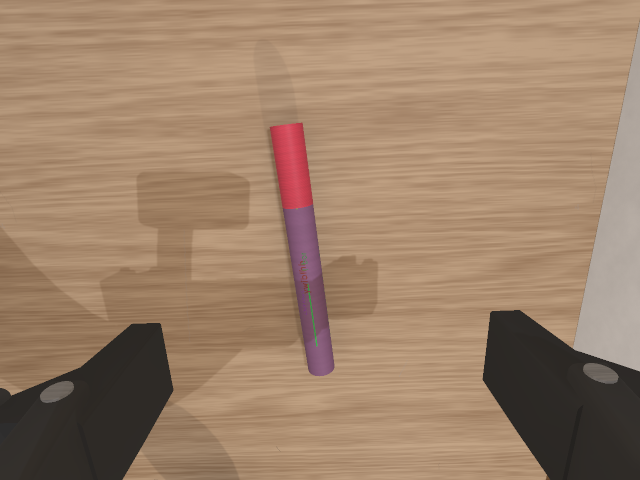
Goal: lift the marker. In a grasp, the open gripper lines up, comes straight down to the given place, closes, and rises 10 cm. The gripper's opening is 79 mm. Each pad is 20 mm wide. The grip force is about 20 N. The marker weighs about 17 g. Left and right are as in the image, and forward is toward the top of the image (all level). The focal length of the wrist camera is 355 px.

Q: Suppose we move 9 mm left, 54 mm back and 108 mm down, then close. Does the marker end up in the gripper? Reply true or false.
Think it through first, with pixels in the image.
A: Open fingertips: (239, 324) and (374, 319)
Their height above the table: 6 mm
Way in: clear.
The fingers overlap it by 10 mm from their tips.
Width at the pads: 15 mm
Once gripped, the pads press on it head-on.
Weight: about 17 g
Center of mass: (305, 258), 41 mm horizontally from the middle of where it's gripped
The pads can hold that.
Answer: true

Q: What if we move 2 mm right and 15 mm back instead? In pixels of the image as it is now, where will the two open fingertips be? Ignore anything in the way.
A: (181, 408) and (484, 398)

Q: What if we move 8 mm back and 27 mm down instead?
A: (203, 328) and (445, 320)

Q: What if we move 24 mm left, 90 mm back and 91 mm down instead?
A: (210, 397) and (350, 392)

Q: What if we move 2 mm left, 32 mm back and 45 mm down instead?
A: (217, 358) and (417, 351)

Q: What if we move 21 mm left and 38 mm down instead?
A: (151, 291) and (376, 283)

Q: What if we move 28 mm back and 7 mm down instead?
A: (189, 426) and (461, 417)

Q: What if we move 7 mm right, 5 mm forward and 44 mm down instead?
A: (234, 270) and (453, 263)
